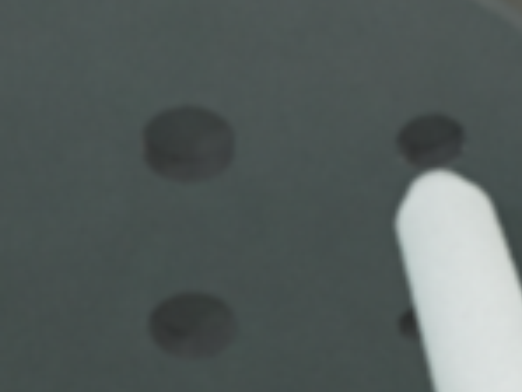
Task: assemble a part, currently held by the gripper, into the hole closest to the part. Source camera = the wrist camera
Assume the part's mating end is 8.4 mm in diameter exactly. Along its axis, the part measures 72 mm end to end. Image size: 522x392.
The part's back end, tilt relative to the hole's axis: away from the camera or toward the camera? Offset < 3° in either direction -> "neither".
toward
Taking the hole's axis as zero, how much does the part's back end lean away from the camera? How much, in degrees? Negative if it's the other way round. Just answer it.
-8
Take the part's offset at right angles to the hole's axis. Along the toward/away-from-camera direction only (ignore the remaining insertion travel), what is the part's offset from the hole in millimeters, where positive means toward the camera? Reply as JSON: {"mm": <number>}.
{"mm": -1.5}
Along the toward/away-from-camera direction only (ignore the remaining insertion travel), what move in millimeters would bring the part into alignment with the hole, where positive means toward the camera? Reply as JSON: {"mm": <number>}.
{"mm": 1.5}
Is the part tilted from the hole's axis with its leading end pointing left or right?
left
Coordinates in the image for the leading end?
(438, 198)
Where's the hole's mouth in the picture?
(431, 143)
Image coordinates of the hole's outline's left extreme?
(397, 148)
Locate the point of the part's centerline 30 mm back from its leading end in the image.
(479, 336)
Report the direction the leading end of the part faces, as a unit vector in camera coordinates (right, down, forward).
[-0.05, -0.34, 0.94]
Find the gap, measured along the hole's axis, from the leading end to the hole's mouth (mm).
9.9 mm
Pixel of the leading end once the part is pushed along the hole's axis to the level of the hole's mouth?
(430, 152)
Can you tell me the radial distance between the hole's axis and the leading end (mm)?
1.6 mm
